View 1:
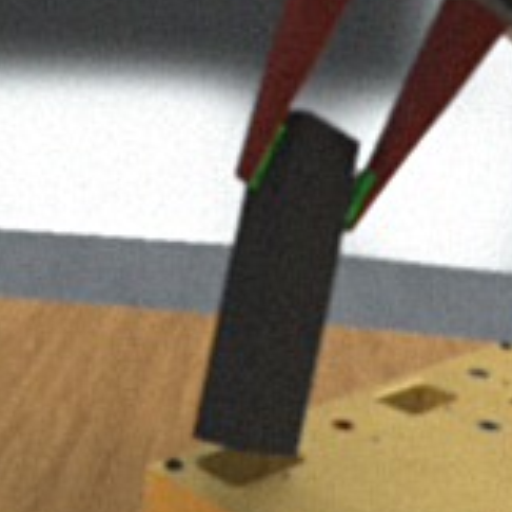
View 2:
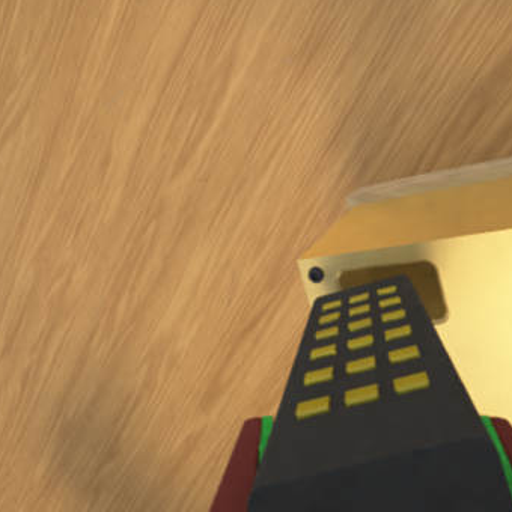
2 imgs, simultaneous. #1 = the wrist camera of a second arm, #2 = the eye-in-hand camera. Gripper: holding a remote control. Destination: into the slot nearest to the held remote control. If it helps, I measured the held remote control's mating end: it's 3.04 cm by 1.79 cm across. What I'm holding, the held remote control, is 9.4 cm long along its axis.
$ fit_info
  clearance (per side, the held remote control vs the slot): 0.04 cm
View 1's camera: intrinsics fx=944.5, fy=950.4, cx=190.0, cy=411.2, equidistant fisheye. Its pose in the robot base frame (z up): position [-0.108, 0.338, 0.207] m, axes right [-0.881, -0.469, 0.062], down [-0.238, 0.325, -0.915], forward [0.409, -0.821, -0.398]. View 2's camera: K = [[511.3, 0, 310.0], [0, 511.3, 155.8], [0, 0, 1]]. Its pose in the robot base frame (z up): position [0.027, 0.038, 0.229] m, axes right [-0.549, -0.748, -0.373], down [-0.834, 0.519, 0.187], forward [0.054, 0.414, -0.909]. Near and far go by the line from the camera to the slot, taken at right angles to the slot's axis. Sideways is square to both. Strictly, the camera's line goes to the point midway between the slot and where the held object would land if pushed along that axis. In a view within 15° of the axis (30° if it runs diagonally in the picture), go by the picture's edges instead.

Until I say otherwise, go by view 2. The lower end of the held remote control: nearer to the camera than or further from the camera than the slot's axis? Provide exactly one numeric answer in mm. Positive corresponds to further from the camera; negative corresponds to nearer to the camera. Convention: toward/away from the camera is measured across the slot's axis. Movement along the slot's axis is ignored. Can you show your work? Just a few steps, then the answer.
View 2: tip at (367, 314), slot at (389, 296)
View 1: tip at (245, 447), slot at (252, 459)
Let g be the gap along the axis, d the offset away from view 2's camera, and s the offset to the right in view 2
s ≈ -3.0 mm
In view 2 it looks 8.0 mm out along the axis: 0.49 g + 0.87 d + 0.02 s = 8.0
In view 1 it looks 3.4 mm out along the axis: 0.9 g - 0.44 d + 0.06 s = 3.4
Solving: g = 6.7 mm, d = 5.5 mm
Answer: 5.5

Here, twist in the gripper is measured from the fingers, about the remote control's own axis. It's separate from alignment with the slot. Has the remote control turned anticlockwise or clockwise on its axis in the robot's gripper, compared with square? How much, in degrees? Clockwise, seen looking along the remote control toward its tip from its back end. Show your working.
Across its tip, its midline runs from (319, 327) to (417, 301)
Square in the fingers, that would run from (317, 313) to (419, 316)
So it's rolled about 16° anticlockwise
Answer: 16° anticlockwise

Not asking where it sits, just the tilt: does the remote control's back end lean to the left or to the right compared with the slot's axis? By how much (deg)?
9° right

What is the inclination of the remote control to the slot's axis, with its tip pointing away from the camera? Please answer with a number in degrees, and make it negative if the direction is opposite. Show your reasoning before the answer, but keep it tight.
Tip at (367, 314)
50 mm back along its center line: (373, 382)
If it were straight, that would be at (303, 426)
The difference has a component of 64.0 px nearer to the camera
At about 3.91 px/mm, that's 64.0 / 3.91 = 16.4 mm
Its back end leans asin(16.4 / 50) = 19° that way, so its tip points further from the camera
Answer: 19

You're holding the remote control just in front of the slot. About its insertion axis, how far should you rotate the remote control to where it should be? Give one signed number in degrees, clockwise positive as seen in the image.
+2°

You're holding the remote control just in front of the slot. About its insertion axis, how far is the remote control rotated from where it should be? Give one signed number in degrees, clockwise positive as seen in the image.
-2°

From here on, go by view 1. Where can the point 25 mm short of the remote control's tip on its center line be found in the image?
(263, 360)

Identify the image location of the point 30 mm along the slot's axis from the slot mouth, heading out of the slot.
(261, 363)

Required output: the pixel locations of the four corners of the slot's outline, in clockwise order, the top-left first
(191, 462), (265, 435), (310, 457), (237, 486)

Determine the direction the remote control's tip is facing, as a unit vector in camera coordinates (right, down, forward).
[-0.21, 0.98, 0.06]

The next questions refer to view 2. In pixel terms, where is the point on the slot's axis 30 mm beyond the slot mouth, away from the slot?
(362, 348)

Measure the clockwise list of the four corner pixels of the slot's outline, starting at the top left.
(335, 273), (432, 261), (448, 320), (350, 328)

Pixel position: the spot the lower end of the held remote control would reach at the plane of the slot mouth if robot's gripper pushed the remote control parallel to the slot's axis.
(373, 304)

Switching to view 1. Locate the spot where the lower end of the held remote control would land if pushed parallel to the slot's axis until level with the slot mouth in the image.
(243, 468)
